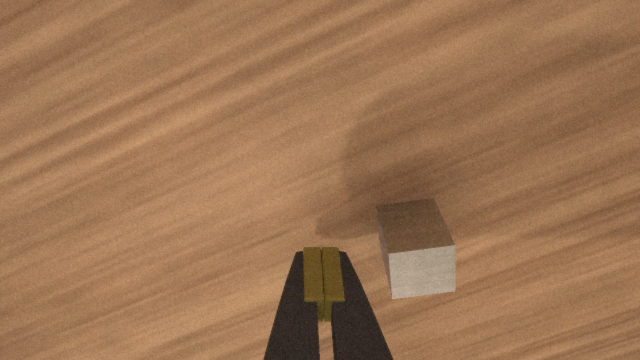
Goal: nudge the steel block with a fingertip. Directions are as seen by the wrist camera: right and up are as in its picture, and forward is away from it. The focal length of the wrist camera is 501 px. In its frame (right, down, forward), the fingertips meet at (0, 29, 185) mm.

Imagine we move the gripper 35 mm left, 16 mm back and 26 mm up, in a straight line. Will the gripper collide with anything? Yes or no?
No

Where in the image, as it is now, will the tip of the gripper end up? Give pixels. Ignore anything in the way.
(215, 187)

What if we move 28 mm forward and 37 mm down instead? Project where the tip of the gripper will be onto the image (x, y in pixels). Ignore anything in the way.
(320, 334)

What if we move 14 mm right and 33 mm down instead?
(359, 346)

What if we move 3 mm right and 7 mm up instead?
(329, 239)

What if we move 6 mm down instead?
(320, 273)

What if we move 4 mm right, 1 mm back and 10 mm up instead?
(330, 230)
